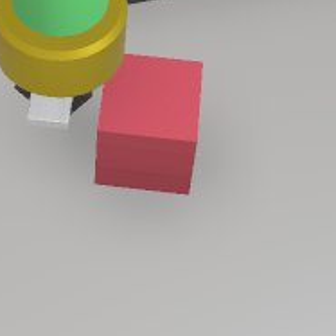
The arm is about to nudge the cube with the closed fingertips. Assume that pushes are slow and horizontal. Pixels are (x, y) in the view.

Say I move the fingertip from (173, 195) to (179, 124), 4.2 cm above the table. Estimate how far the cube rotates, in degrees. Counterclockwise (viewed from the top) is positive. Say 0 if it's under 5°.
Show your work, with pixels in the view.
In the view, it goes mostly up.
The center of mass is at (148, 123). Projected to the push's height, it's at (150, 102).
The push's line passes right of the center of mass.
Pushing up, right of the center of mass, turns it counterclockwise.
Answer: 20
